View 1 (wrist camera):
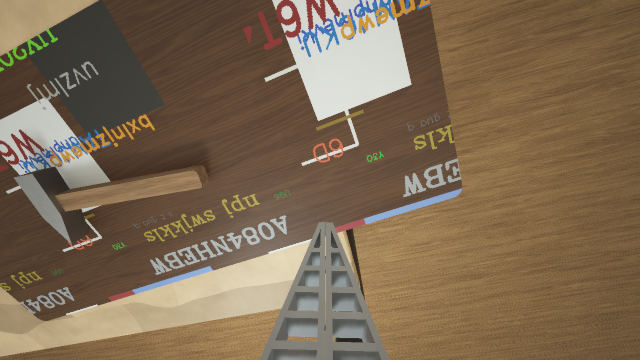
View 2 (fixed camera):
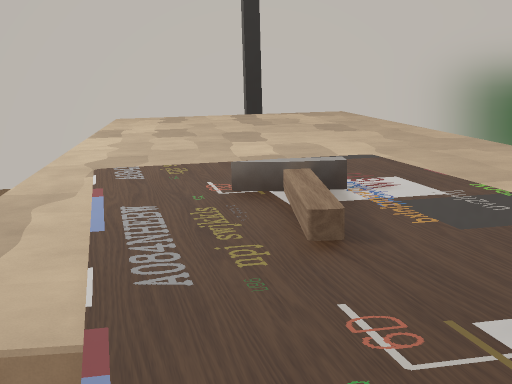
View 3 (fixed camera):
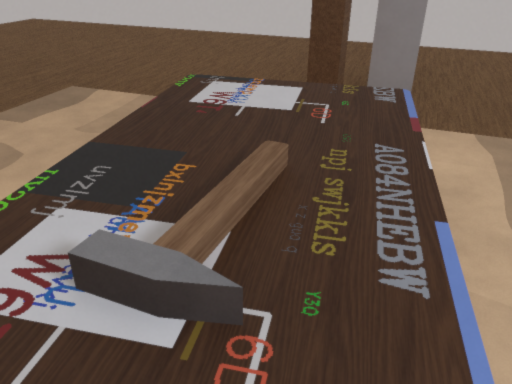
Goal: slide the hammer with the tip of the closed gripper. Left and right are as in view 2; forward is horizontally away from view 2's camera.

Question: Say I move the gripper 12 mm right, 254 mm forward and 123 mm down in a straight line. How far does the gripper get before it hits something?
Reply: About 263 mm
